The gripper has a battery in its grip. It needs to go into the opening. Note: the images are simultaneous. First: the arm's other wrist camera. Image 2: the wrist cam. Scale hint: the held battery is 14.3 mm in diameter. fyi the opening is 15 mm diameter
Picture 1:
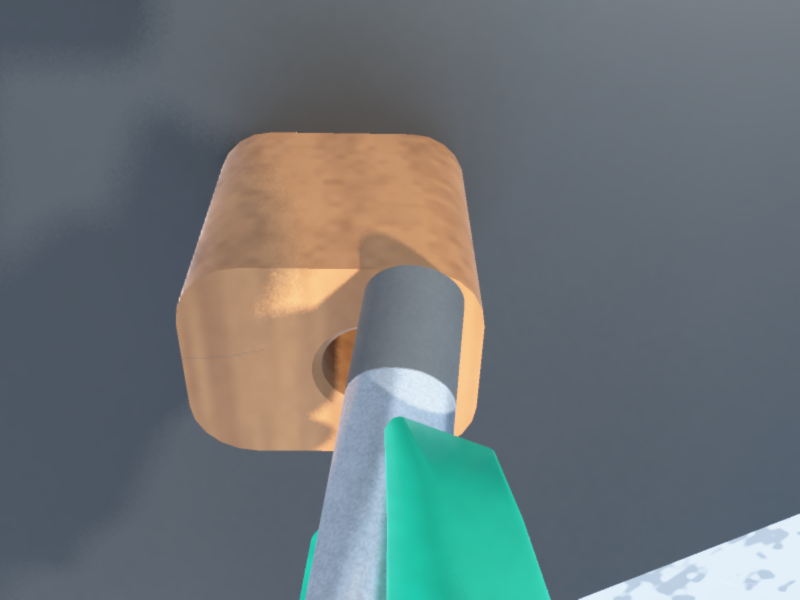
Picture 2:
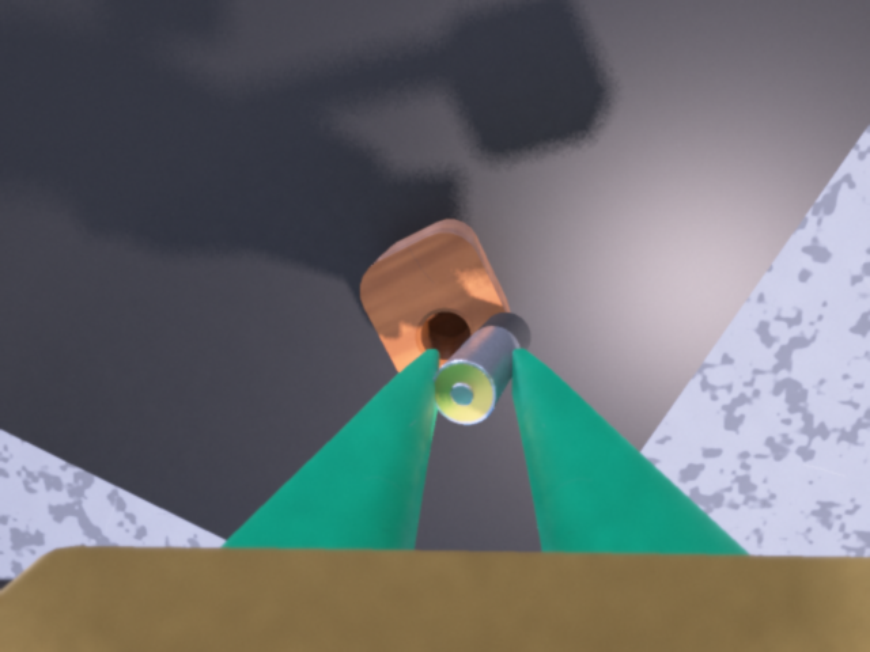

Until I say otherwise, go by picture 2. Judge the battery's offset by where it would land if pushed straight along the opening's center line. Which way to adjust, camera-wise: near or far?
Far.
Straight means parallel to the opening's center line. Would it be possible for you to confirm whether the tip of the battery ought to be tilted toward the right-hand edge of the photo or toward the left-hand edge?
It ought to be tilted toward the left-hand edge.
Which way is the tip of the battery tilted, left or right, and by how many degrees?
Right, 13 degrees
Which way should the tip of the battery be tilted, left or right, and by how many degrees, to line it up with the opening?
Left, 13 degrees
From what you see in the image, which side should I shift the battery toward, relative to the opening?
The left
